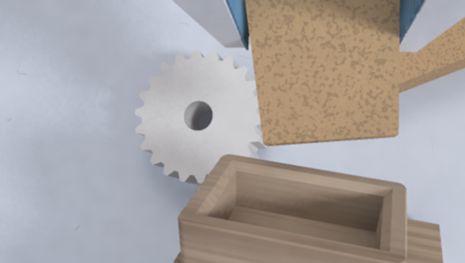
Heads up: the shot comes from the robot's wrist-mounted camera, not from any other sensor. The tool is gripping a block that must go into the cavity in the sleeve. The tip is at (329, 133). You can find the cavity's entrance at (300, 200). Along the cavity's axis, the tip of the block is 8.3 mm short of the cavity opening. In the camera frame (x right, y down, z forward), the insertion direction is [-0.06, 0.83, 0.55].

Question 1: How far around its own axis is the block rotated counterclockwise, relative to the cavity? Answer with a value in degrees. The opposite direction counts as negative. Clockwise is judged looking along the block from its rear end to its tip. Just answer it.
8.7
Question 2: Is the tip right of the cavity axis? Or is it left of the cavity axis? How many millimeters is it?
4.9 mm right
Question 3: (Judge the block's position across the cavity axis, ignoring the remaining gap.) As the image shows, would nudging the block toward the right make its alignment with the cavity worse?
Yes
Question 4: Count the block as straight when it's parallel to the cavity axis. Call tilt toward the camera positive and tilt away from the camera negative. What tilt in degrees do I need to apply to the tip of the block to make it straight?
-7.9°
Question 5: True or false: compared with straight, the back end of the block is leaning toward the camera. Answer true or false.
false
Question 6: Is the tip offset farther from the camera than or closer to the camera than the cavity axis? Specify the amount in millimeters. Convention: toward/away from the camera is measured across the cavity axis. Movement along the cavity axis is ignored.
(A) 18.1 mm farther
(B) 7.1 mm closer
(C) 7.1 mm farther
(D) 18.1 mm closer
A
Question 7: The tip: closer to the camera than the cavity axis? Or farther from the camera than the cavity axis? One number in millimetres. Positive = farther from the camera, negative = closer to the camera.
18.1
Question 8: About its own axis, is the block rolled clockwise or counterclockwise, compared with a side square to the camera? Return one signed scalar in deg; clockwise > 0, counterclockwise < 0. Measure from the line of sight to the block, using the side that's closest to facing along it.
0.1
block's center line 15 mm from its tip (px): (325, 71)
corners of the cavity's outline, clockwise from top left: (236, 164), (385, 190), (381, 244), (206, 210)
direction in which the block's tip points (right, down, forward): [0.10, 0.90, 0.41]
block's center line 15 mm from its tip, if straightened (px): (337, 73)
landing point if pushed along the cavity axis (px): (325, 162)
